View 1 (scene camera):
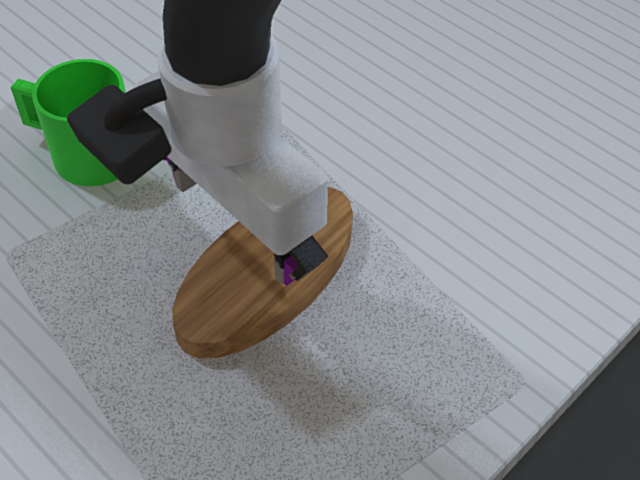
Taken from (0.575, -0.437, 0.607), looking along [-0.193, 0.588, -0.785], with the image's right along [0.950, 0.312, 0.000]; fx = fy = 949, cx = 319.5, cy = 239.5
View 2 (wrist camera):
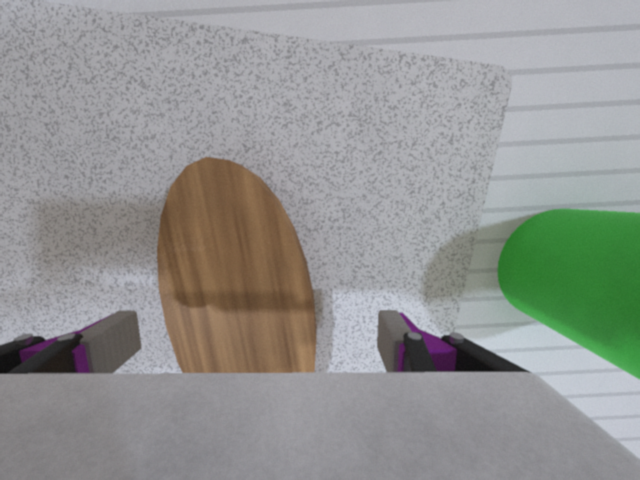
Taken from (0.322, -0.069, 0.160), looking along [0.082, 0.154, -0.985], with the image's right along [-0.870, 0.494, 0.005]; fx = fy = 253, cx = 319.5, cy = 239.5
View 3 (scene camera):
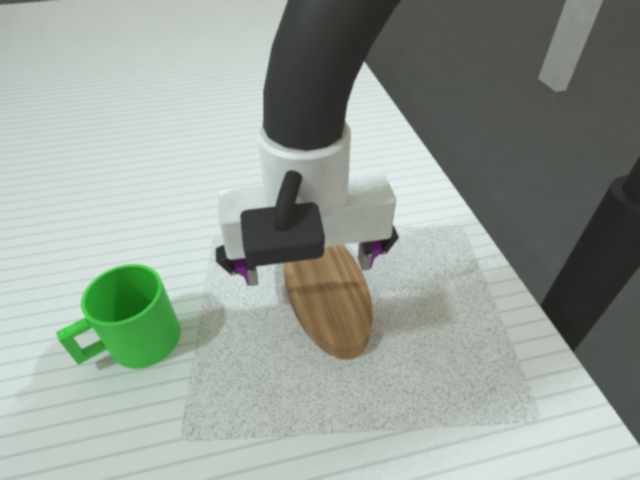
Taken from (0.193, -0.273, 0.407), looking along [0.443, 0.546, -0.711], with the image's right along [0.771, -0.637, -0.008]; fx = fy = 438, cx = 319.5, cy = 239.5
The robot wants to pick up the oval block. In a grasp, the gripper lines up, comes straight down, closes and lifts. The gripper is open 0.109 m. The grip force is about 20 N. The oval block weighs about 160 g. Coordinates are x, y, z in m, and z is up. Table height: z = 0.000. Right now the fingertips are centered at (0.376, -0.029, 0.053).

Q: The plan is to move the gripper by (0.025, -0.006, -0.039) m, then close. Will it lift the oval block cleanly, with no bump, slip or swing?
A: Yes
